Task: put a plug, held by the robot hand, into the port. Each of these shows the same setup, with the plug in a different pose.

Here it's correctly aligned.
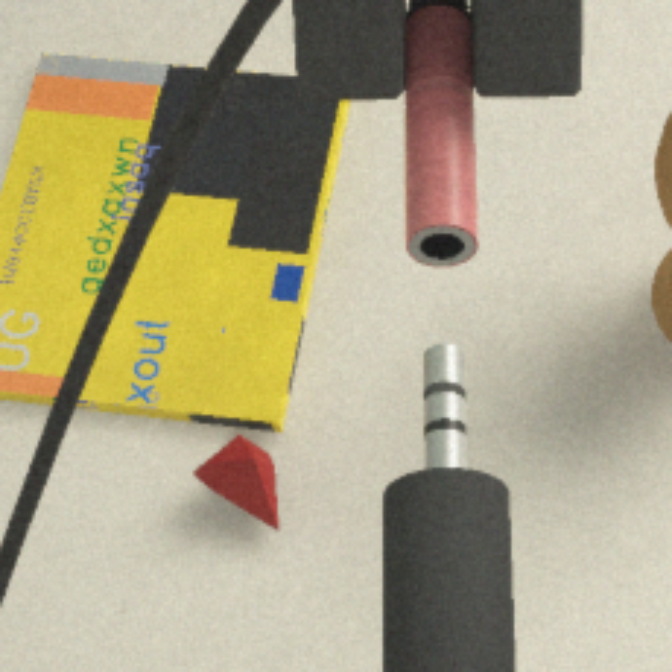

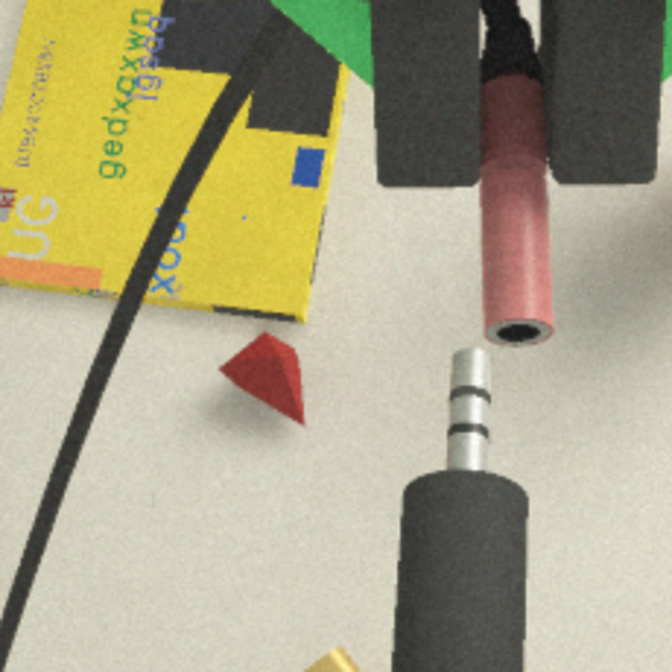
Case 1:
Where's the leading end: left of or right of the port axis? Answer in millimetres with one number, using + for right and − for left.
-4.2

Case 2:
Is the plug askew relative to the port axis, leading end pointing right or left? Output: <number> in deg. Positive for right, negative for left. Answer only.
3

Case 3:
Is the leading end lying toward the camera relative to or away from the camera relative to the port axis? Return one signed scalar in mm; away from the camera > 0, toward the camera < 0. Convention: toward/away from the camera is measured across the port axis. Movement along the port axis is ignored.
-6.9
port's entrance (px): (518, 332)
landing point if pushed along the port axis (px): (470, 302)
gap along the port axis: 4.9 mm

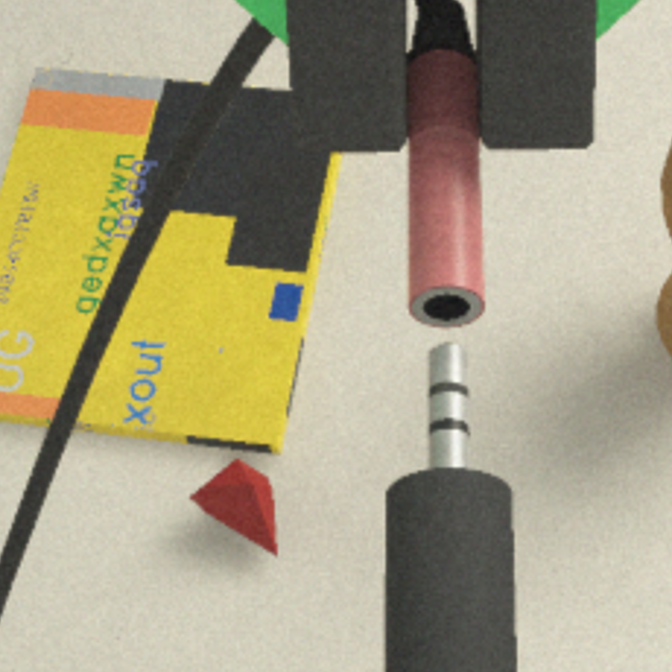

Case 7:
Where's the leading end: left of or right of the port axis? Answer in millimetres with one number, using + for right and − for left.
0.0

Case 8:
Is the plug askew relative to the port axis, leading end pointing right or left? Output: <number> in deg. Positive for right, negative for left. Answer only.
1

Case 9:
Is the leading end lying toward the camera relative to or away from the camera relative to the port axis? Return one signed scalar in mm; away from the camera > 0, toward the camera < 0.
3.8
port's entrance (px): (446, 307)
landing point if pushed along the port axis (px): (447, 331)
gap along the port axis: 1.8 mm

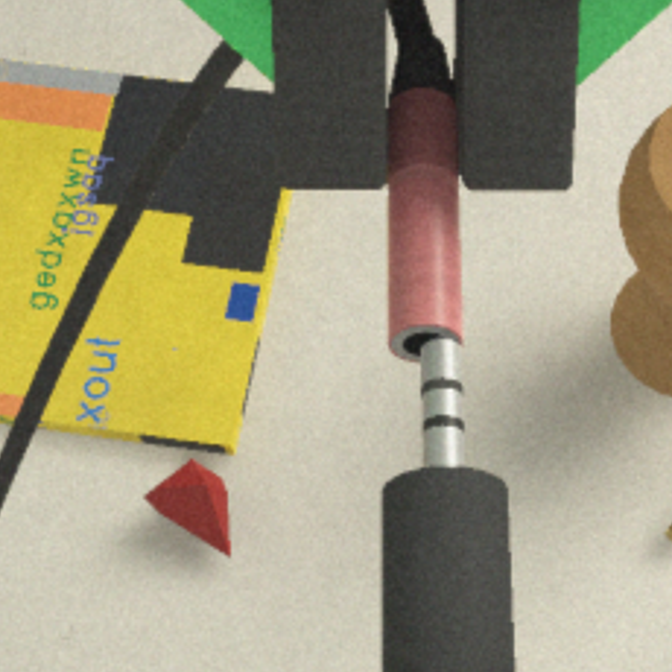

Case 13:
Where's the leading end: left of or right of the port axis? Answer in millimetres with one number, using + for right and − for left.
1.3

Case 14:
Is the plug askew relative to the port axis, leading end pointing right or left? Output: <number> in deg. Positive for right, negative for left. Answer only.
0

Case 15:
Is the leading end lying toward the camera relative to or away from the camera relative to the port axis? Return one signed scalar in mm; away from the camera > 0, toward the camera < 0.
-0.2
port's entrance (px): (425, 344)
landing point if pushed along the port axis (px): (441, 342)
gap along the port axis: 0.2 mm

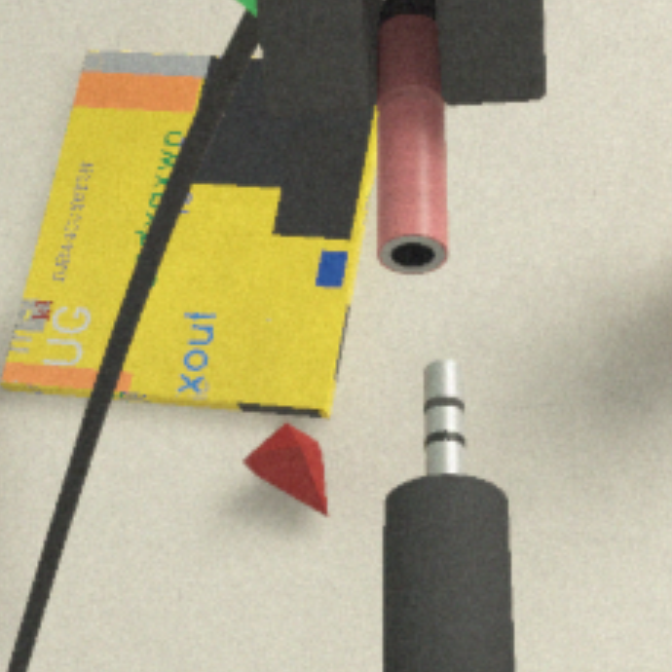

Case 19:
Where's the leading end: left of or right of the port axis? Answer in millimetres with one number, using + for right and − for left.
2.6

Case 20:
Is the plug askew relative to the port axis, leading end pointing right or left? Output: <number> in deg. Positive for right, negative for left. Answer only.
0

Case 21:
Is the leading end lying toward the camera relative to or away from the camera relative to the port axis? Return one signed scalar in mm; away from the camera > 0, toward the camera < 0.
0.5
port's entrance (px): (412, 254)
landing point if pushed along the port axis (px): (441, 257)
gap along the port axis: 11.3 mm

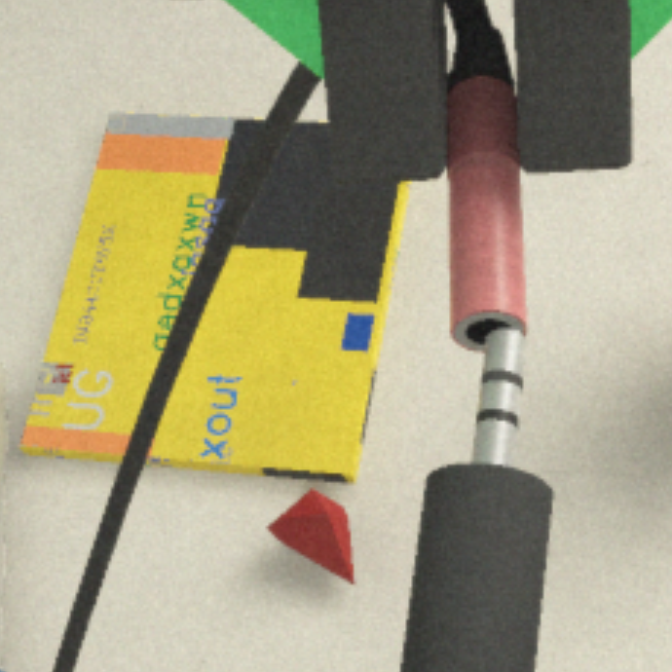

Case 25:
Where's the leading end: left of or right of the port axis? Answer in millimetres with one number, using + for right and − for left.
1.6

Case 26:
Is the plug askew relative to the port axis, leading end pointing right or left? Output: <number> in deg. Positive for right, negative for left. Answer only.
8

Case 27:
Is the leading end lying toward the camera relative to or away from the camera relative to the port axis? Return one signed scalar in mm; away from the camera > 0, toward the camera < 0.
0.0
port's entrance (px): (488, 331)
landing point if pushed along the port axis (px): (507, 331)
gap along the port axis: 0.4 mm

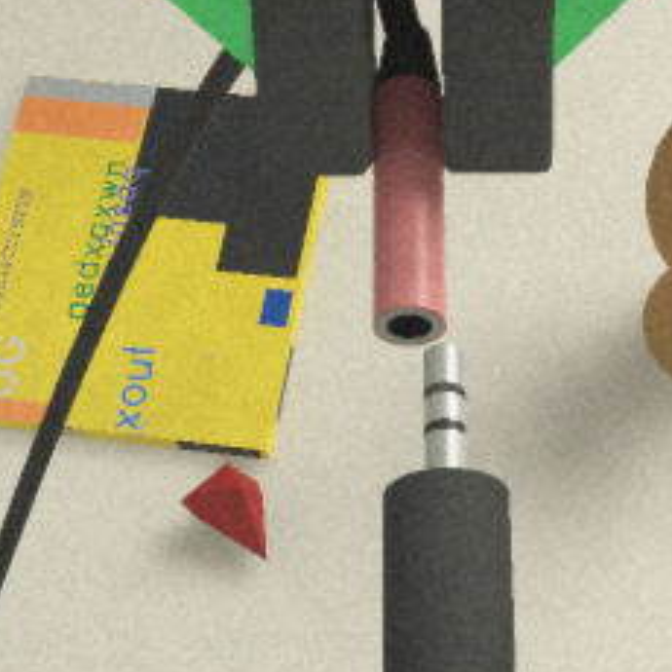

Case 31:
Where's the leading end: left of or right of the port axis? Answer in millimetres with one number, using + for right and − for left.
3.0

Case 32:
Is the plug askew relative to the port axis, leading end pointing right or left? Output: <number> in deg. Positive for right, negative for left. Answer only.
0

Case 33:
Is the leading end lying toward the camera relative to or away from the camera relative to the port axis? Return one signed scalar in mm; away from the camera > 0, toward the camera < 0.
0.0
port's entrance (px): (409, 326)
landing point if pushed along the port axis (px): (443, 325)
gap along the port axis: 2.4 mm

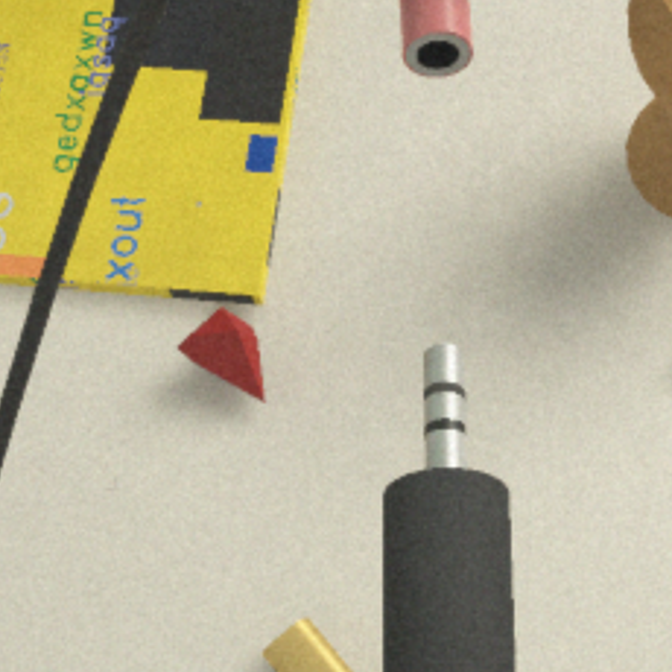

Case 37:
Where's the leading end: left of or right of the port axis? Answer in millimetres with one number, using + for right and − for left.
-1.1

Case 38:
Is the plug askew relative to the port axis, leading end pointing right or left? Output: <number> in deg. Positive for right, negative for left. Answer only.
2

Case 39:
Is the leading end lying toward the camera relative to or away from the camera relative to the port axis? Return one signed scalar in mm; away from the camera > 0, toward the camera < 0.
2.0
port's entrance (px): (437, 54)
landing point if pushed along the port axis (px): (426, 69)
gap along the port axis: 29.0 mm
